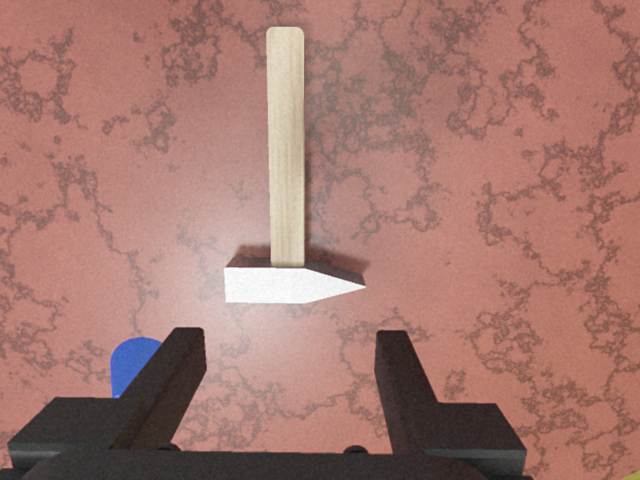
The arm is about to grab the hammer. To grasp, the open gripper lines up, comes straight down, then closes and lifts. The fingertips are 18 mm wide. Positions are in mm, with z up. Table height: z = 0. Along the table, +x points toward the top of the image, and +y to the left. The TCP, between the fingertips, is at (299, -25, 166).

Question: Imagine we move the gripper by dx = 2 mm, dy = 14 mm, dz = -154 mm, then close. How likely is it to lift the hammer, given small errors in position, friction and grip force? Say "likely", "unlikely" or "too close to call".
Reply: likely

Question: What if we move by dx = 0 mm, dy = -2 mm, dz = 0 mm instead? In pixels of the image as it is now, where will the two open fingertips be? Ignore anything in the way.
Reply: (213, 349) and (381, 351)

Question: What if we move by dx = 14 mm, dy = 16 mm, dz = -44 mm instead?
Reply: (199, 271) and (328, 273)
